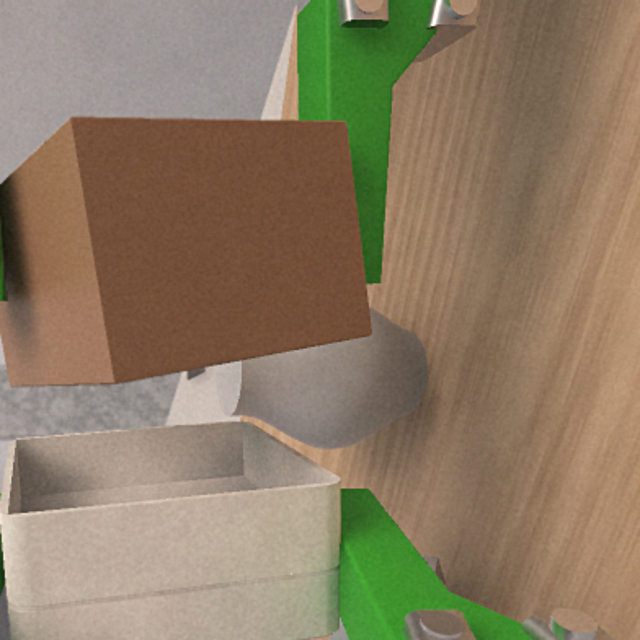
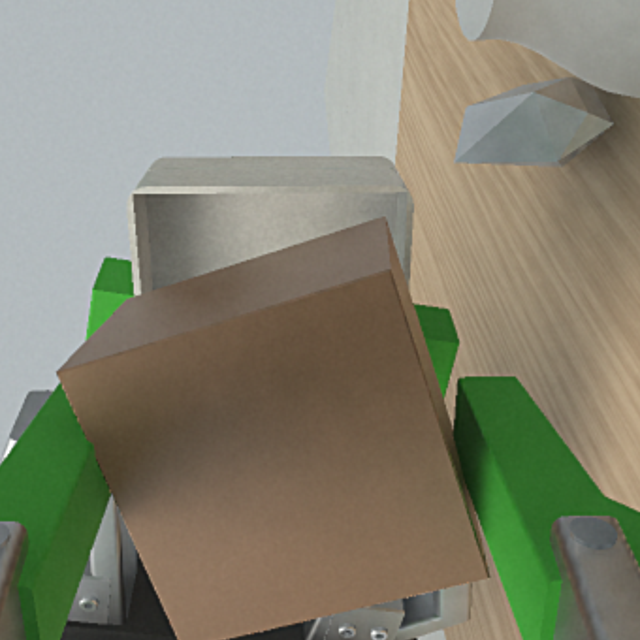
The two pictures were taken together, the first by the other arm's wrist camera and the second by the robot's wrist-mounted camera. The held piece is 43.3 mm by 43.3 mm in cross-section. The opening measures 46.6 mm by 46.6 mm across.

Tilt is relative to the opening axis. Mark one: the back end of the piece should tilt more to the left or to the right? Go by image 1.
right
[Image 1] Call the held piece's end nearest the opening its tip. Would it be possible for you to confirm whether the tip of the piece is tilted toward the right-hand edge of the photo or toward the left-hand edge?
It is tilted toward the right-hand edge.
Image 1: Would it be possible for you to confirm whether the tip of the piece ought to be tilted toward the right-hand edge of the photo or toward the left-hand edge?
It ought to be tilted toward the left-hand edge.
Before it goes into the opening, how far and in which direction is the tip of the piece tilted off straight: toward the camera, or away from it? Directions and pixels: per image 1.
4° toward the camera
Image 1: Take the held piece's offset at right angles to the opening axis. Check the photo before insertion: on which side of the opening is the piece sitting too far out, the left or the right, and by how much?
The right, 5.0 mm
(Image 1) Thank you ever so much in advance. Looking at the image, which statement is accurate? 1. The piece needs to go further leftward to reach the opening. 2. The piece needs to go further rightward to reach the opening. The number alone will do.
1
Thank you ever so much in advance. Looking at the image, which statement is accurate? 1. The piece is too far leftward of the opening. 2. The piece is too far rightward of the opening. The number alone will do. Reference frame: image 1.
2
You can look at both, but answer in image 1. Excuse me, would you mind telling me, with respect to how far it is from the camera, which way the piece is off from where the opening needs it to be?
Too near the camera
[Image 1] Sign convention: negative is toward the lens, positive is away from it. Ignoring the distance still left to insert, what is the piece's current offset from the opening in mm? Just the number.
-3.0
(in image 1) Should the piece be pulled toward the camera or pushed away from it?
pushed
